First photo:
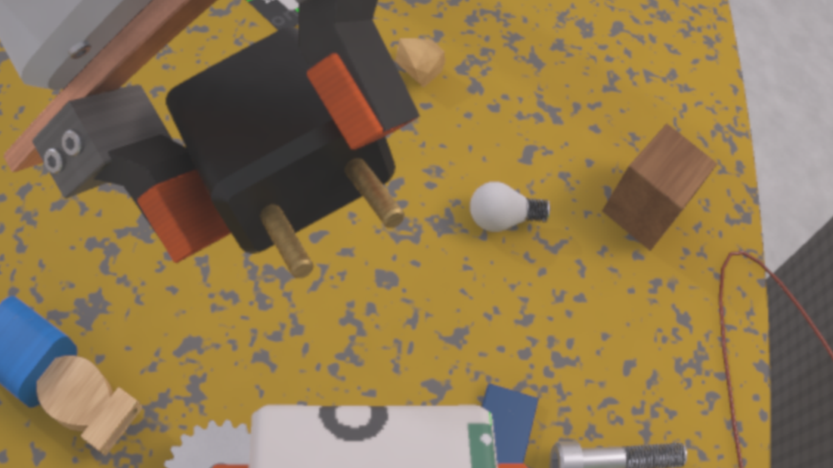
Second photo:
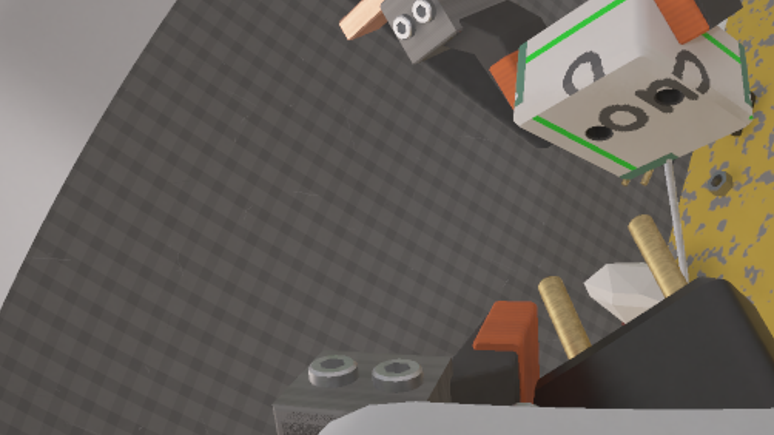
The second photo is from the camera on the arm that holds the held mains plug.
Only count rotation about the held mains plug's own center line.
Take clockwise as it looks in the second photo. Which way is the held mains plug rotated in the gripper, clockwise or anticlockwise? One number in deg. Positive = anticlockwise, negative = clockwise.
27
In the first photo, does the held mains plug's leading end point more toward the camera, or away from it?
toward
